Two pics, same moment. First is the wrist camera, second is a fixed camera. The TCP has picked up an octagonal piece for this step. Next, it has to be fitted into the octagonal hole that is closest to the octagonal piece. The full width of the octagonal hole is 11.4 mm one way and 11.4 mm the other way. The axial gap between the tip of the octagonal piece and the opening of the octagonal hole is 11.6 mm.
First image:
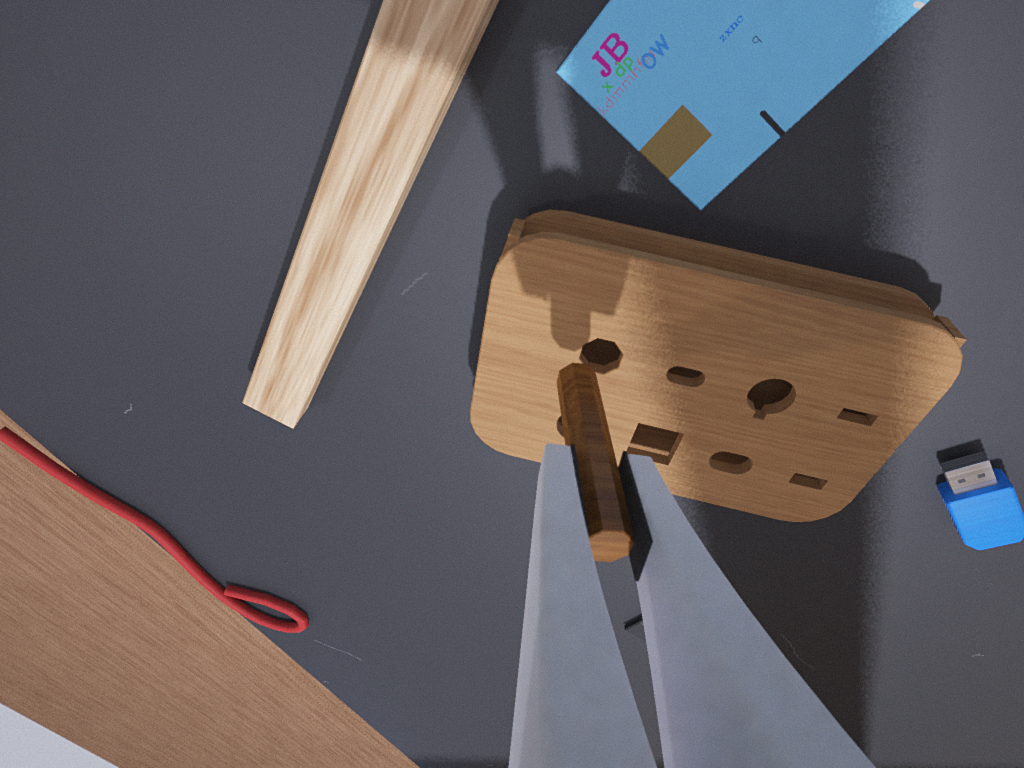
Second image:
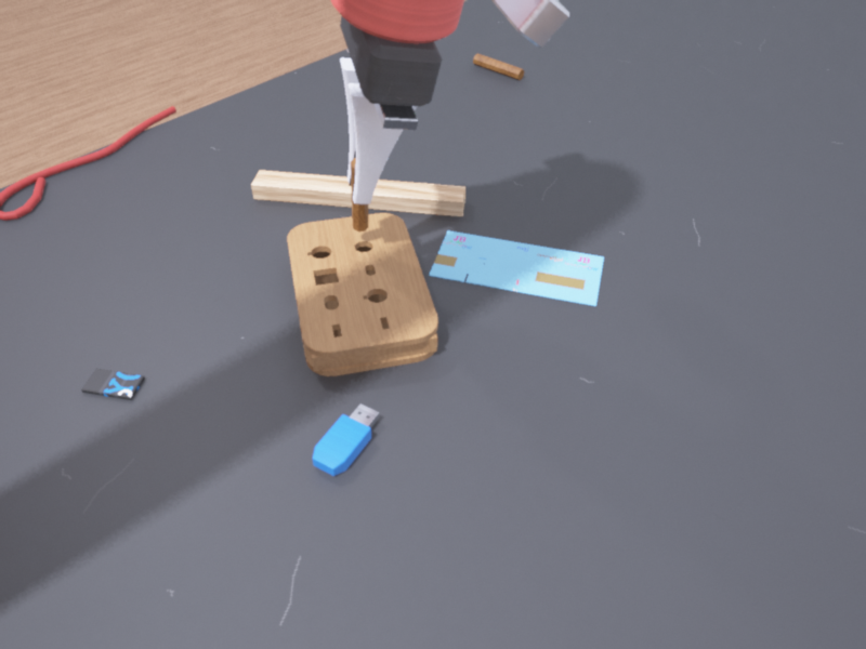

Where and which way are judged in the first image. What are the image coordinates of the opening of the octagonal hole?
(600, 356)

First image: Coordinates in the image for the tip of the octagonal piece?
(576, 377)

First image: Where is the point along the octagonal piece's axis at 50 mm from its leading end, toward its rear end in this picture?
(605, 535)

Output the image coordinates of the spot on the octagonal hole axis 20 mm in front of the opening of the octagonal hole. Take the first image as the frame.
(597, 401)

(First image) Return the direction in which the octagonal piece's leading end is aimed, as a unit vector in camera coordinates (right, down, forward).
[-0.03, -0.63, 0.78]

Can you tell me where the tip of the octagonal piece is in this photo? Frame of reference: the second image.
(360, 226)

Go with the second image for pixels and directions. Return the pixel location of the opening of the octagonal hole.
(363, 246)

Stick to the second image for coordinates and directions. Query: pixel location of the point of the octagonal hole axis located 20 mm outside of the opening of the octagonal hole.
(361, 220)

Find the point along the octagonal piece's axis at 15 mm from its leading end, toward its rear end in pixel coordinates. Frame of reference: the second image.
(360, 209)

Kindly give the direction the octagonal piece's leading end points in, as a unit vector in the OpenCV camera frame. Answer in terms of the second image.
[-0.07, 0.58, 0.81]

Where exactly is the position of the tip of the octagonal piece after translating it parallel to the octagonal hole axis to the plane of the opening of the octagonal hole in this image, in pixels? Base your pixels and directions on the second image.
(361, 240)

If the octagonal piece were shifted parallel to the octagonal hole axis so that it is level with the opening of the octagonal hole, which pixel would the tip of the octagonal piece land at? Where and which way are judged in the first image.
(579, 352)

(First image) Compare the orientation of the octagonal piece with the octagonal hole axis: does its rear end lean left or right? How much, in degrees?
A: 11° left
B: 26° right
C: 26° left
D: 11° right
D

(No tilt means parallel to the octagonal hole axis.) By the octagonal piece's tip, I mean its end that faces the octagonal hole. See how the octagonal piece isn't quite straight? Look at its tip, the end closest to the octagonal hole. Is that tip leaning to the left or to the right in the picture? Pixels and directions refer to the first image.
Left

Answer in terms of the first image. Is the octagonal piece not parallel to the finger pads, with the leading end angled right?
no

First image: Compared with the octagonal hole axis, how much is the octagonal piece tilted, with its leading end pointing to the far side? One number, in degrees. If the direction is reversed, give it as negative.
-1

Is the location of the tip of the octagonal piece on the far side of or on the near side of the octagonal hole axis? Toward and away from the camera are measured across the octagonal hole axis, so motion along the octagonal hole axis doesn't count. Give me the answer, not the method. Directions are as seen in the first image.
near side

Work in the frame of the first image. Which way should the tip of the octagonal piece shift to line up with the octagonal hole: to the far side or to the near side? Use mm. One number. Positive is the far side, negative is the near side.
+0.7
